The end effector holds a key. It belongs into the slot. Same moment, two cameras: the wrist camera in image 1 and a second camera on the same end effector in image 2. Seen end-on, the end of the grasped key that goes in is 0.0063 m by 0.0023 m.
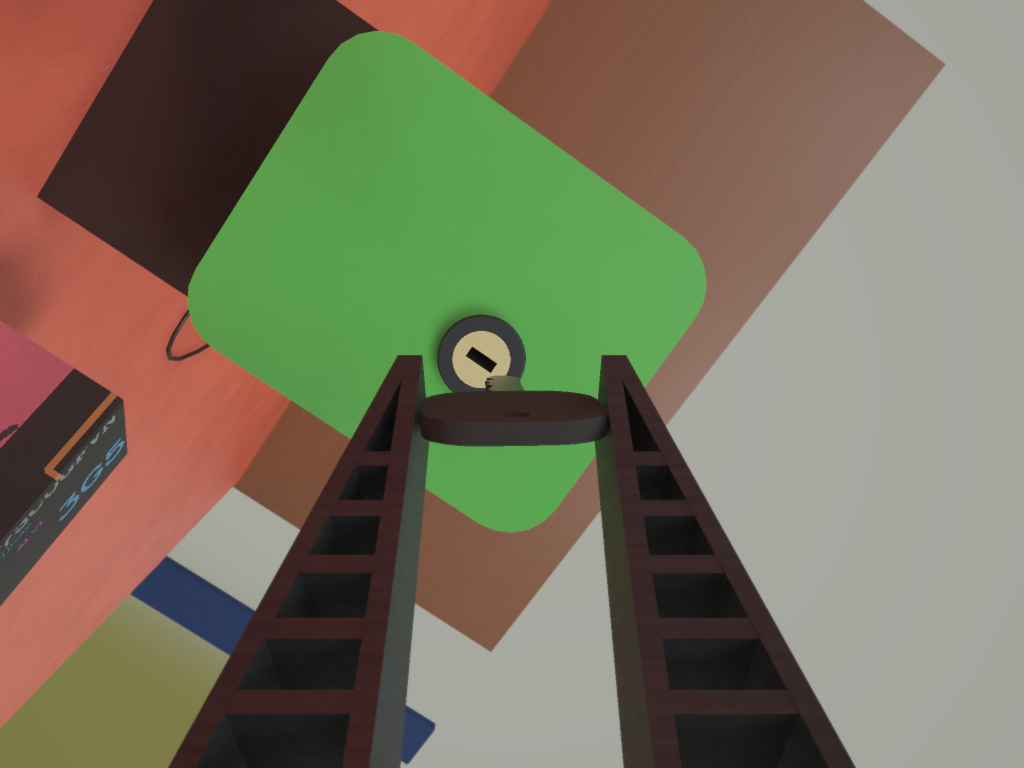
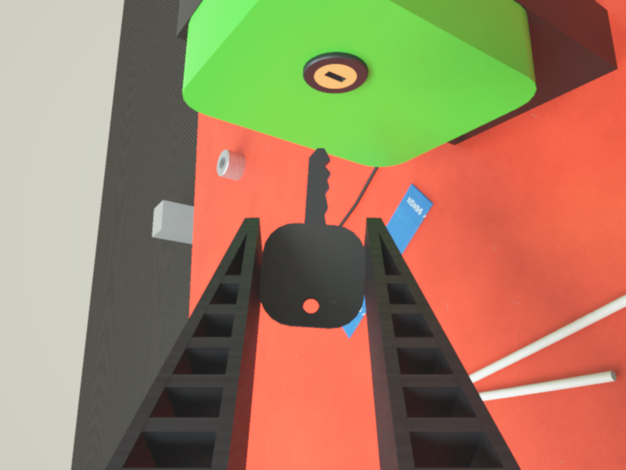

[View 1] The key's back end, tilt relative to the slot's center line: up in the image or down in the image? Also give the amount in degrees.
up, 1.5 degrees
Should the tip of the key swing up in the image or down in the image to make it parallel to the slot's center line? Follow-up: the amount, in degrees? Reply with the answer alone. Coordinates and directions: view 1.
up, 1.5 degrees
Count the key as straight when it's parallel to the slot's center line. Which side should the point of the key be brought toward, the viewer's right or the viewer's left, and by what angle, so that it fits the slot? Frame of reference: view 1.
The viewer's right, 3.0°
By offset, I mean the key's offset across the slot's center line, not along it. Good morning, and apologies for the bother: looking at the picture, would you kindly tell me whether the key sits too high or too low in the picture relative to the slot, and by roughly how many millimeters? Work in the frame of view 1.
Too low, by 0.6 mm
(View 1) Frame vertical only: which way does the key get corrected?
Toward the top
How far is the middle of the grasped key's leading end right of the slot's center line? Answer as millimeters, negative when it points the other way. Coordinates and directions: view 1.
4.0
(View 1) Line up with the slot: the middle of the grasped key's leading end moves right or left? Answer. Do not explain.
left
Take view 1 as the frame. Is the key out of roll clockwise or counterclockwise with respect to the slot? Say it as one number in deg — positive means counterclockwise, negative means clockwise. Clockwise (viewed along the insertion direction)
34.7
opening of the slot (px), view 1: [481, 359]
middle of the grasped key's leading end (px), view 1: [500, 381]
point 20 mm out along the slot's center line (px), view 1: [479, 375]
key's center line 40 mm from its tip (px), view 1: [514, 422]
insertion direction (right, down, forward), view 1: [-0.01, -0.17, 0.98]
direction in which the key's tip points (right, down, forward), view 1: [-0.06, -0.15, 0.99]
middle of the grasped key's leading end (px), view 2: [320, 149]
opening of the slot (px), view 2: [335, 76]
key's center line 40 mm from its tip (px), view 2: [311, 294]
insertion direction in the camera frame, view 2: [0.01, -0.96, 0.29]
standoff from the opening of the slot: 23.4 mm
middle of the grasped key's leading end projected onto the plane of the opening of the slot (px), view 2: [321, 75]
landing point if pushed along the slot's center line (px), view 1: [500, 362]
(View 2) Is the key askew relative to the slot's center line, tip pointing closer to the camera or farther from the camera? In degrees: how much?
closer, 1.4 degrees
